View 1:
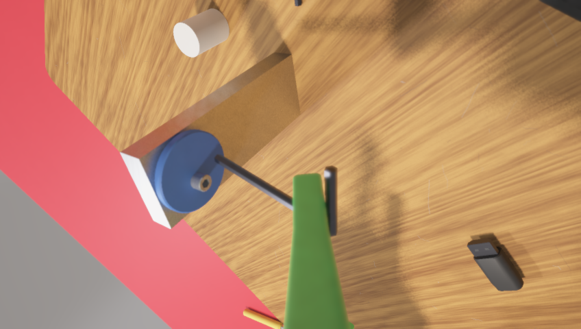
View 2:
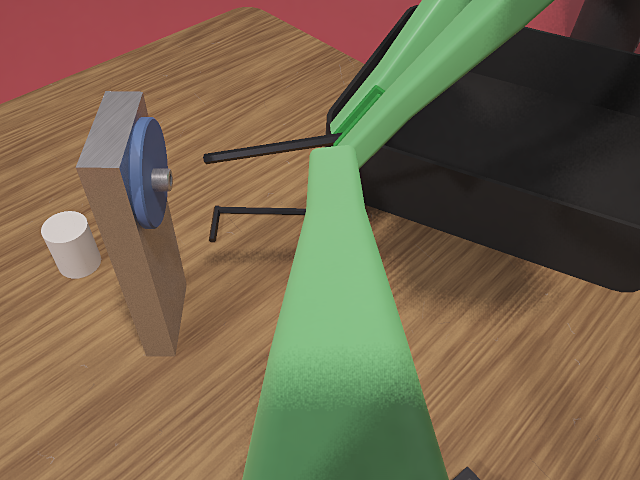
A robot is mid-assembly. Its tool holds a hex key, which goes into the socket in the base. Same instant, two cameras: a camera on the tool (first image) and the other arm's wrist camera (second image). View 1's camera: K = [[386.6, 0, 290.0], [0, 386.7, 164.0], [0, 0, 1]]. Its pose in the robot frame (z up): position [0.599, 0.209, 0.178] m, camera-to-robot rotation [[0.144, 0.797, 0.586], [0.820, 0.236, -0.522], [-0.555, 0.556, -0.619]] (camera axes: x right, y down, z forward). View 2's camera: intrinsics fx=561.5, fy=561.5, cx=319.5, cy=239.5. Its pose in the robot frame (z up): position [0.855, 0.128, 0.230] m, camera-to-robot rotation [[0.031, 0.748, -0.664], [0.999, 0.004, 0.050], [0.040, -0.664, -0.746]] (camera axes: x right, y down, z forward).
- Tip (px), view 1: [217, 157]
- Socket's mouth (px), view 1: [205, 183]
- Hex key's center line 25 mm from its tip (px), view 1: [253, 180]
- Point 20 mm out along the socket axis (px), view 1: [238, 195]
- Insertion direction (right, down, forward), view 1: [-0.82, -0.24, 0.52]
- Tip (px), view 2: [204, 159]
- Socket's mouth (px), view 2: [170, 180]
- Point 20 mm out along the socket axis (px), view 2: [227, 180]
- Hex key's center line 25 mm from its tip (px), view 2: [269, 149]
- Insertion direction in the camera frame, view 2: [-1.00, 0.00, -0.05]
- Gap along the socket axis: 9.9 mm
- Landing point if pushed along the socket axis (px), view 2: [178, 158]
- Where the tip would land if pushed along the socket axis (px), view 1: [201, 152]
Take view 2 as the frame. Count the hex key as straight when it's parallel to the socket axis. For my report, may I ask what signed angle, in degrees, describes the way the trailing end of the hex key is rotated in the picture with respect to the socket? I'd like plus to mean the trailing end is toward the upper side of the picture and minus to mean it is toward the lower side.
+9°
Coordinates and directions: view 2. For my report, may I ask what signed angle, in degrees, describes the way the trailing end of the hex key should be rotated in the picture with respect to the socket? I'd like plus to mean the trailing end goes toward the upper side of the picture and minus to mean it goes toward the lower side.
-9°
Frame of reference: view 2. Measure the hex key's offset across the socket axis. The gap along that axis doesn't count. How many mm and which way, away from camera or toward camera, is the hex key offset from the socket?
13.6 mm away from the camera.
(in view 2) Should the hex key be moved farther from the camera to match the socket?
No
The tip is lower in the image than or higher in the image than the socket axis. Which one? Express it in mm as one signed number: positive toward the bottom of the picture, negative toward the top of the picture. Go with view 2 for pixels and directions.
-7.7
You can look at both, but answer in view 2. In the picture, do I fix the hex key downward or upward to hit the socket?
Fix it downward in the picture.
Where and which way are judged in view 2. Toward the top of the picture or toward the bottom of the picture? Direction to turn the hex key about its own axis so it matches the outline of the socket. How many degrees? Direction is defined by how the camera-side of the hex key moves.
Unclear from this view: probably between 2° down and 30° down. I'd look again from closer, or from another side.
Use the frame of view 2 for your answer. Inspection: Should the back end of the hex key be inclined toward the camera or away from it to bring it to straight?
The back end should be inclined 9° away from the camera.
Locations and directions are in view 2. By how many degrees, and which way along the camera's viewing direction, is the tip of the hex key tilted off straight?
9° away from the camera
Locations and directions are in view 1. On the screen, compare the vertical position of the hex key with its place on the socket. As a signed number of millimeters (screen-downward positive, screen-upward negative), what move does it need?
+12.5 mm
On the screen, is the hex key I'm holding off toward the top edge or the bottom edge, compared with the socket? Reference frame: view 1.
top
